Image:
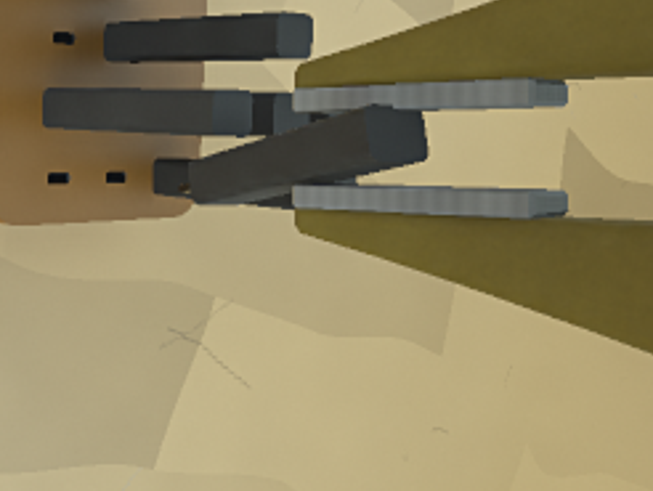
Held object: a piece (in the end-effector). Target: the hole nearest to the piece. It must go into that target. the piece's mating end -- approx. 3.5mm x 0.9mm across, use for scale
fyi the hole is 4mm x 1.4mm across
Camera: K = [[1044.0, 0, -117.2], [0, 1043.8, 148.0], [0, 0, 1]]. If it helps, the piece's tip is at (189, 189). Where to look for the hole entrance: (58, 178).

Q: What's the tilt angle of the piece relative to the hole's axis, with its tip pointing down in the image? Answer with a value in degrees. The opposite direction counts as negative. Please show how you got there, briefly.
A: Tip at (189, 189)
30 mm back along its center line: (370, 140)
If it were straight, that would be at (427, 214)
The difference has a component of 66.5 px up in the image
At about 9.93 px/mm, that's 66.5 / 9.93 = 6.7 mm
Its back end leans asin(6.7 / 30) = 13° that way, so its tip points down in the image
Answer: 13
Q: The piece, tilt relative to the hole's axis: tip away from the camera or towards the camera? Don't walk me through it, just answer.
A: Away
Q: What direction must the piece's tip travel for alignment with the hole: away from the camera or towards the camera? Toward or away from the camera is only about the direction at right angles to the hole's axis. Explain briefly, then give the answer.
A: Tip at (189, 189), hole at (58, 178)
Gap along the axis ≈ 19.9 mm
Pushed straight in, it lands at (75, 178)
Its miss has a component of 16.9 px away from the camera
Scale that way ≈ 5.11 px/mm
Offset = 16.9 / 5.11 = 3.3 mm
Answer: Towards
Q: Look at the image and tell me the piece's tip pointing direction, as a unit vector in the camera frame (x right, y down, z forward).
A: [-0.33, 0.20, 0.92]
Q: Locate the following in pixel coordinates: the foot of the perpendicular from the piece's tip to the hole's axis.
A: (172, 190)
